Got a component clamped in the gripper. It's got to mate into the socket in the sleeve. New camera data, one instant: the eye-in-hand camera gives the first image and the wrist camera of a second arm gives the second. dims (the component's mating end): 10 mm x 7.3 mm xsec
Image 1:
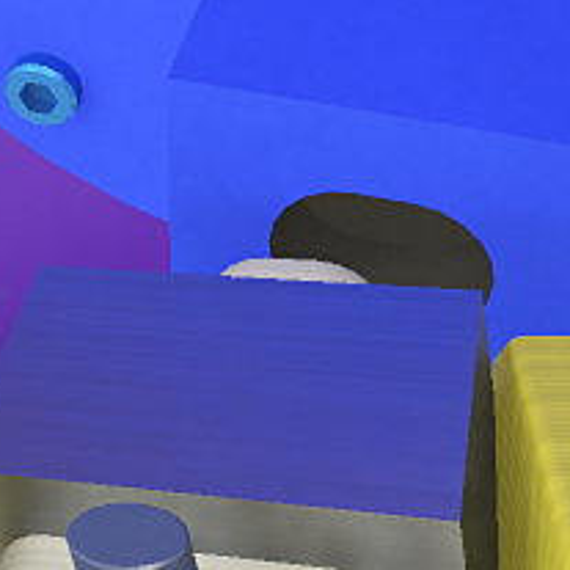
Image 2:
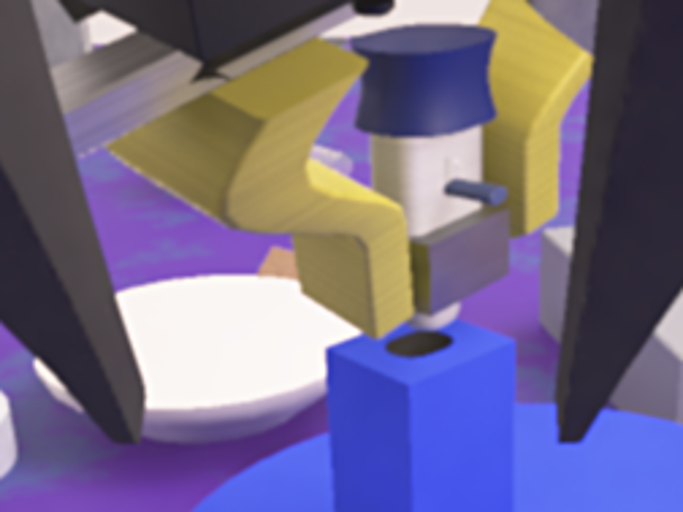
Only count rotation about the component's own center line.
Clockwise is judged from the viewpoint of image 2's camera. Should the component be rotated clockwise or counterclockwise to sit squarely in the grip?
clockwise

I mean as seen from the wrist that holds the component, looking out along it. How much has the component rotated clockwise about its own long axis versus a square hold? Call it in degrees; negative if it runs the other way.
-9

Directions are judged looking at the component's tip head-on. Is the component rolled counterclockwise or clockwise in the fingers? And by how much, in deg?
clockwise, 9°

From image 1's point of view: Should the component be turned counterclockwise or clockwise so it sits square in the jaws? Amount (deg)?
clockwise, 9°
